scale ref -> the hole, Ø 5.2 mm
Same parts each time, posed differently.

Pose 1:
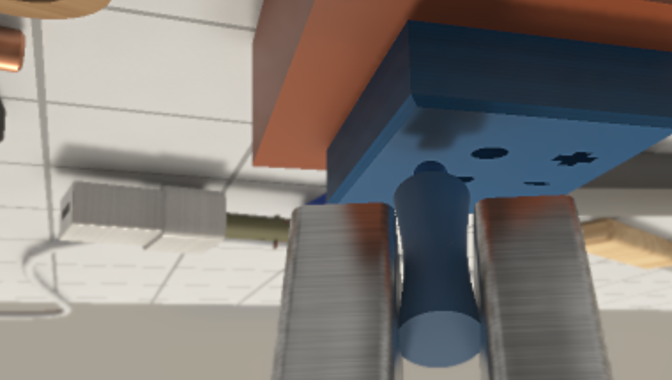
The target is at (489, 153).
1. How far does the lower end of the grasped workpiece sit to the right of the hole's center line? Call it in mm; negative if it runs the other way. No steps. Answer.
-8.2
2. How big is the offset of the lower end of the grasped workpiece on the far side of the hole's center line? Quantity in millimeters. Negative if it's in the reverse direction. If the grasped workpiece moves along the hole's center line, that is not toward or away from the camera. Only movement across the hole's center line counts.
-1.3
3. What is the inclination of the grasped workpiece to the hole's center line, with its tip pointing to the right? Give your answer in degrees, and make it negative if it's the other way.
-2

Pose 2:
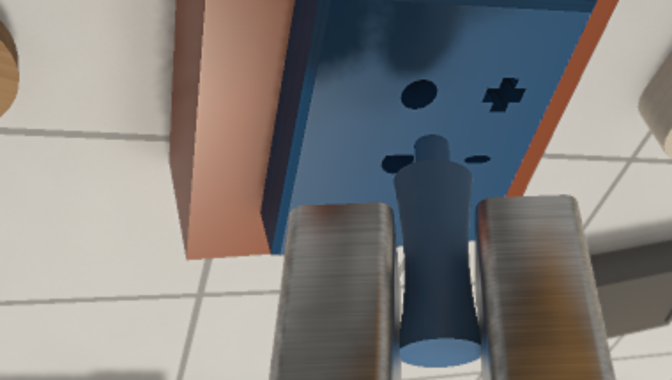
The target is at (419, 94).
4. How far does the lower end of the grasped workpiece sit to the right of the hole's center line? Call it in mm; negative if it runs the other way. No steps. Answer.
-1.1
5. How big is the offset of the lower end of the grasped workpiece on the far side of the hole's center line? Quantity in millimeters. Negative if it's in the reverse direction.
0.4
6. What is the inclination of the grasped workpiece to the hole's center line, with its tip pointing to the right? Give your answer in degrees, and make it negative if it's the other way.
18

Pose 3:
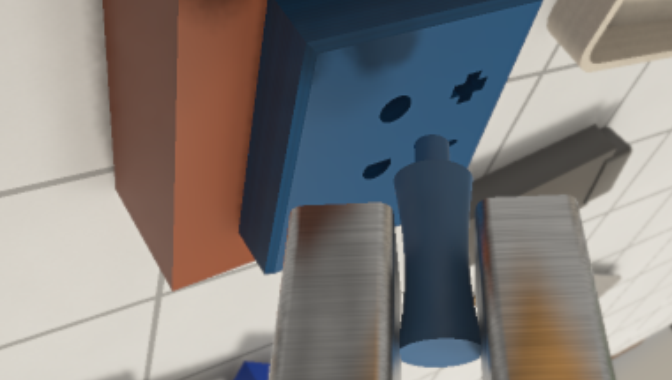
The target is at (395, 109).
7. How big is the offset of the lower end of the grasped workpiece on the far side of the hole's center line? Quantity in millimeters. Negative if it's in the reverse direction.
-3.7
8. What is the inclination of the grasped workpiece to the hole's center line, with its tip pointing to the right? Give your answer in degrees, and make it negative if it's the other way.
29
